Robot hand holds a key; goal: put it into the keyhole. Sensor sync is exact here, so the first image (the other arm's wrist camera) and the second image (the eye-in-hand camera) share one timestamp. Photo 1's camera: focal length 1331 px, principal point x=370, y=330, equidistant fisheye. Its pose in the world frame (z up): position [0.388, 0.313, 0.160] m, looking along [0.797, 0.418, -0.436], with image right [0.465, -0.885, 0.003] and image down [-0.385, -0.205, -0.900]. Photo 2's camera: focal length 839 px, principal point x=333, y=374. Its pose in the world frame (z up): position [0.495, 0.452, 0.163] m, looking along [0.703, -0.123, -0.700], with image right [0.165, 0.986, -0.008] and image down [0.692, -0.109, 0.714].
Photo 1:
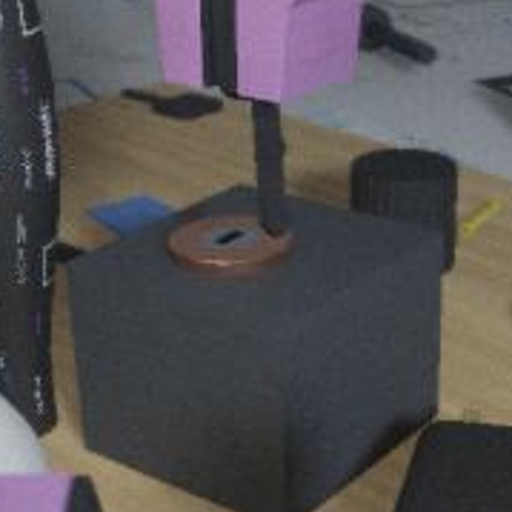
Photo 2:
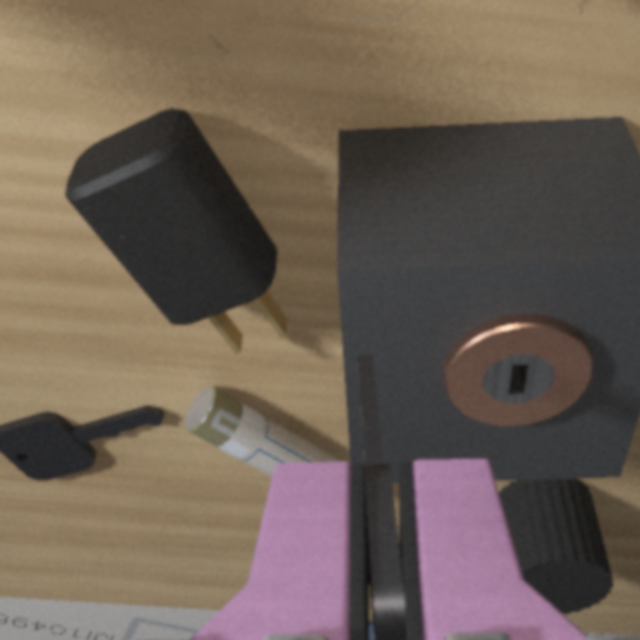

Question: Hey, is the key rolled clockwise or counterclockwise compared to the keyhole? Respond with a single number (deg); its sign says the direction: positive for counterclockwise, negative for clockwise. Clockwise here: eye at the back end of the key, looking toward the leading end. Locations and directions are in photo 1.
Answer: 0

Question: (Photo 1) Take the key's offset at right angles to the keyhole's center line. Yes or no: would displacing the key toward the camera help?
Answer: No

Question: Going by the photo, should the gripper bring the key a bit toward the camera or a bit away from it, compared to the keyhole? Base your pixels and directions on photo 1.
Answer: A bit away from the camera, 34 mm.

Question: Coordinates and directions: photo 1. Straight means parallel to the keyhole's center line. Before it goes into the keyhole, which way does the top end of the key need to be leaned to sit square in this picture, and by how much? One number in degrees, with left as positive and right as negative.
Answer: -2°

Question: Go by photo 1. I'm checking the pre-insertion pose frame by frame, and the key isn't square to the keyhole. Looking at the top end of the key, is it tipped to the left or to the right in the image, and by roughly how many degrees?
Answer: To the left, about 2°

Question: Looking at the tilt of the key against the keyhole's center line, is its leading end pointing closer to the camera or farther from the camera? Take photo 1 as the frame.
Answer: closer

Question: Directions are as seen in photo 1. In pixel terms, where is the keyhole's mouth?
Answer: x=230, y=237

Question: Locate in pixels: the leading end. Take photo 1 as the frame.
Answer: x=277, y=235

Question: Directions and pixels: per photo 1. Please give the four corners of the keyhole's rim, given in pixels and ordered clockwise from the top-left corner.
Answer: x=212, y=241, x=236, y=230, x=247, y=233, x=223, y=244

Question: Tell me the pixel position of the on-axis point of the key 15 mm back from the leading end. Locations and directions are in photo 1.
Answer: x=272, y=161

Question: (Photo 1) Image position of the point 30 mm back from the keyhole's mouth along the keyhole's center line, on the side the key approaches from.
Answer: x=225, y=107

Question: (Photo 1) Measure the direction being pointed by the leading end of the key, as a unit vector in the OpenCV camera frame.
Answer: [0.03, 0.91, 0.41]

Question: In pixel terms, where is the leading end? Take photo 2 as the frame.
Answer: x=364, y=360

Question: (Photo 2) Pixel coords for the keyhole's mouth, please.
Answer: x=518, y=379

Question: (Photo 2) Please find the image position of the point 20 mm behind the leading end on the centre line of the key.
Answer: x=373, y=455

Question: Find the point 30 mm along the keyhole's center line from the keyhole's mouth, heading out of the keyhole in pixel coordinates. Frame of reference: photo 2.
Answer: x=544, y=508

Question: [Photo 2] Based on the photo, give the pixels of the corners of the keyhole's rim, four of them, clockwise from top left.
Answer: x=512, y=364, x=528, y=363, x=524, y=393, x=508, y=394

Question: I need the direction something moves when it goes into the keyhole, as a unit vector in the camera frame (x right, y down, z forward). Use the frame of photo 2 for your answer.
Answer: [0.01, -0.71, 0.70]

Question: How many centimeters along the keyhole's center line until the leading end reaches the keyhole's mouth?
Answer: 1.4 cm

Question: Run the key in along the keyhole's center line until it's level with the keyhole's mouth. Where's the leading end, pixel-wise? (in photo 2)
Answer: x=363, y=306

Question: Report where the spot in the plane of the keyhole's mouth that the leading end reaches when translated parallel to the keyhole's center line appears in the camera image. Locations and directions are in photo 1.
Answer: x=279, y=299

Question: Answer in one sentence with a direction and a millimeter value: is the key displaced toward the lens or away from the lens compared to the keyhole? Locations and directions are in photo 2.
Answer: It is displaced 23 mm toward the lens.

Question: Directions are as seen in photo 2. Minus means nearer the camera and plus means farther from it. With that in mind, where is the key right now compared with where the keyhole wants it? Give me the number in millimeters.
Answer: -23 mm
